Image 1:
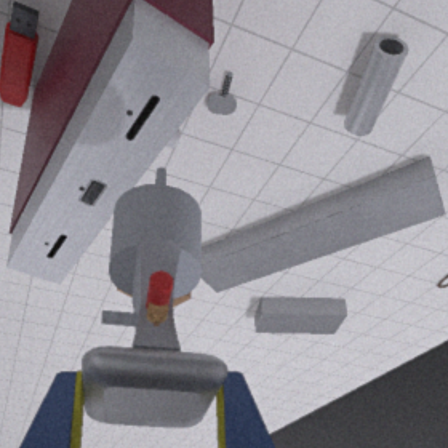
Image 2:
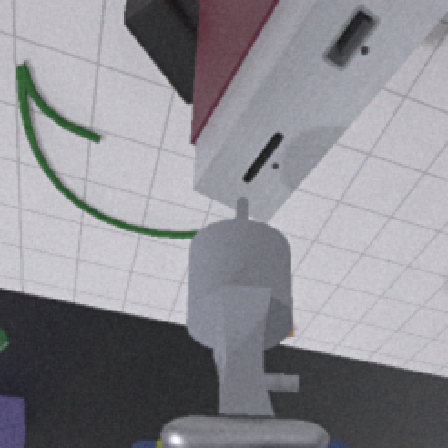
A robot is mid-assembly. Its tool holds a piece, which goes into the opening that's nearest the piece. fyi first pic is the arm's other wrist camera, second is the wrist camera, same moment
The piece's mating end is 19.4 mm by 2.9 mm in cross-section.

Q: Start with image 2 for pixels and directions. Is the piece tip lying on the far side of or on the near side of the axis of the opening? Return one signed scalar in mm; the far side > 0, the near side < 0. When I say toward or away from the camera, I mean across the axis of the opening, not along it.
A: -3.0
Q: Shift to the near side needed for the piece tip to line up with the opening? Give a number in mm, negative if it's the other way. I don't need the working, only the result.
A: -3.0
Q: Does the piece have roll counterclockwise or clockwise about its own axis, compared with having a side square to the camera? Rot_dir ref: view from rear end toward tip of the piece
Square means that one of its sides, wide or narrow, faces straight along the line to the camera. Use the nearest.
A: Clockwise
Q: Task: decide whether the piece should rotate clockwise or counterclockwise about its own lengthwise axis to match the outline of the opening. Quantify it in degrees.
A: Clockwise, 25 deg
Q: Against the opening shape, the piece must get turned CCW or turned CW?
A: CW
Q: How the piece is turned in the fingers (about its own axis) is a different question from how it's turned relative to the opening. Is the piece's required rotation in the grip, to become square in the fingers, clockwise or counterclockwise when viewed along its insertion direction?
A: Counterclockwise
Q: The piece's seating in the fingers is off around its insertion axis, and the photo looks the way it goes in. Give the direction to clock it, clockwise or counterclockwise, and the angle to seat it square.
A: counterclockwise, 8°
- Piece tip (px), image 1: (158,190)
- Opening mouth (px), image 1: (141,118)
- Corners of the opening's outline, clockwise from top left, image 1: (152,93), (161,98), (132,141), (123,137)
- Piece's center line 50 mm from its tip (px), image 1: (152,334)
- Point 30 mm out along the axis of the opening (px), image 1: (138,190)
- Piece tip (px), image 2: (240,223)
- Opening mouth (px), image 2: (262,158)
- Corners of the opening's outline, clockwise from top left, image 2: (275,131), (285,136), (250,183), (240,179)
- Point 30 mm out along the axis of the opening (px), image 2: (262,241)
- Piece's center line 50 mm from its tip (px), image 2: (239,395)
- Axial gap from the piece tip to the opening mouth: 26.8 mm
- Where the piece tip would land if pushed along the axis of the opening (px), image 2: (241,149)
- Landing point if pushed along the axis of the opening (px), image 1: (160,127)
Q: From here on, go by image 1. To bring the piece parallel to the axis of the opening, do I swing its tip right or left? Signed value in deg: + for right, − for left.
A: -1
